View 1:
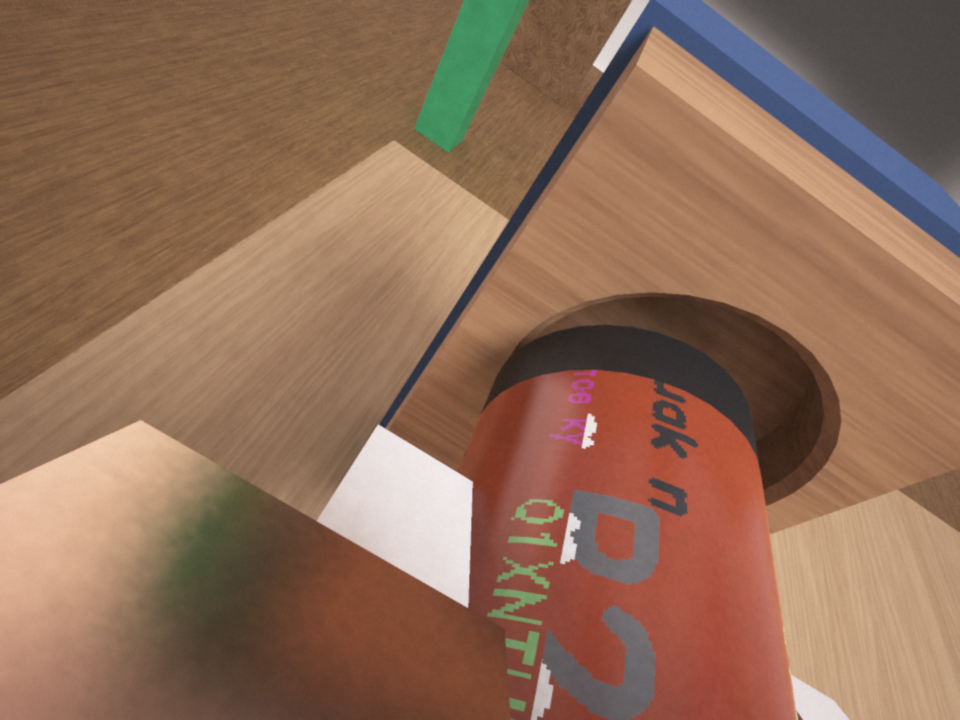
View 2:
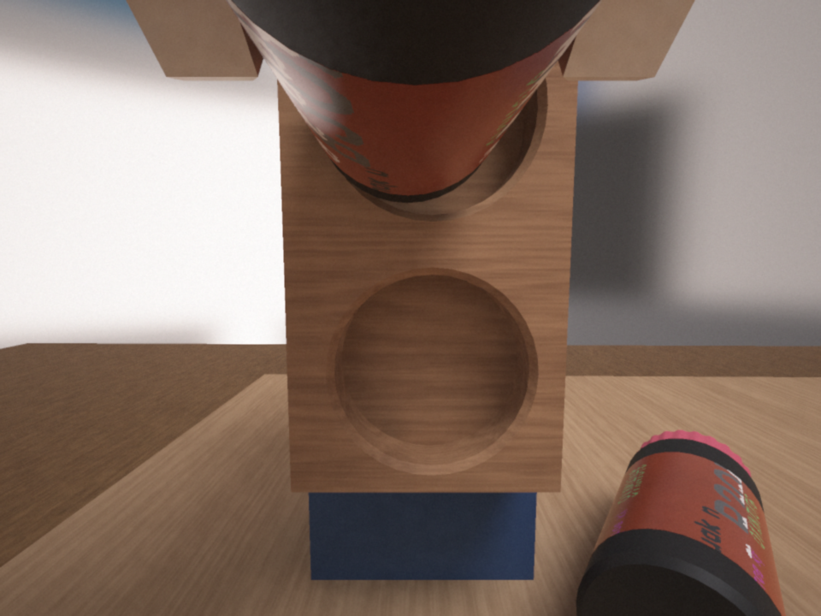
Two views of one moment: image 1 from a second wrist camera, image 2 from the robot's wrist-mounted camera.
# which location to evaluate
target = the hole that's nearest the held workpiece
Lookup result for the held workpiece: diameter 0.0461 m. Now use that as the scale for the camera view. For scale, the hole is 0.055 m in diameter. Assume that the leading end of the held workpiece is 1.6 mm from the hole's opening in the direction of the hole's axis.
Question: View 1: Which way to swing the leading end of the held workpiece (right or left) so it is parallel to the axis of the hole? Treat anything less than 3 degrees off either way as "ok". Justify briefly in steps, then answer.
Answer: Leading end at (611, 418)
30 mm back along its center line: (590, 568)
If it were straight, that would be at (584, 568)
The difference has a component of 6.0 px right
At about 7.25 px/mm, that's 6.0 / 7.25 = 0.8 mm
Its rear end leans asin(0.8 / 30) = 2° that way, so its leading end points left
Answer: ok
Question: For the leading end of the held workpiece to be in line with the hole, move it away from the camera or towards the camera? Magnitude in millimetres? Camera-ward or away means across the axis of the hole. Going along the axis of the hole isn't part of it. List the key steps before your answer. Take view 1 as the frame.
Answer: View 1: leading end at (611, 418), hole at (649, 425)
View 2: leading end at (407, 112), hole at (433, 105)
Let g be the gap along the axis, d the offset away from view 1's camera, and s the offset to the right in view 1
s ≈ -6.9 mm
In view 1 it looks -0.4 mm out along the axis: 0.73 g + 0.68 d + 0.03 s = -0.4
In view 2 it looks -2.4 mm out along the axis: 0.34 g - 0.69 d + 0.64 s = -2.4
Solving: g = 1.7 mm, d = -2.1 mm
Answer: Away, 2.1 mm
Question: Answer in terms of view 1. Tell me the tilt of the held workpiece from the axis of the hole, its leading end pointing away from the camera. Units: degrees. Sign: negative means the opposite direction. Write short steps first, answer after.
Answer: Leading end at (611, 418)
30 mm back along its center line: (590, 568)
If it were straight, that would be at (584, 568)
The difference has a component of 0.8 px towards the camera
At about 3.38 px/mm, that's 0.8 / 3.38 = 0.2 mm
Its rear end leans asin(0.2 / 30) = 0° that way
Answer: 0
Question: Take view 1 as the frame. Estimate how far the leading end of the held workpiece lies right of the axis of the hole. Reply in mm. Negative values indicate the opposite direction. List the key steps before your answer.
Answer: Leading end at (611, 418), hole at (649, 425)
Gap along the axis ≈ 1.6 mm
Pushed straight in, it lands at (612, 412)
Its miss has a component of 38.3 px left
Scale that way ≈ 5.55 px/mm
Offset = 38.3 / 5.55 = 6.9 mm
Answer: -6.9
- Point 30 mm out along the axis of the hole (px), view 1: (634, 576)
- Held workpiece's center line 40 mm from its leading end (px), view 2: (409, 16)
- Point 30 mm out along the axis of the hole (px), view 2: (442, 45)
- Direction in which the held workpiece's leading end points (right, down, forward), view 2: [-0.02, -0.09, 1.00]
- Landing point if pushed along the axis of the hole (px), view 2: (407, 114)
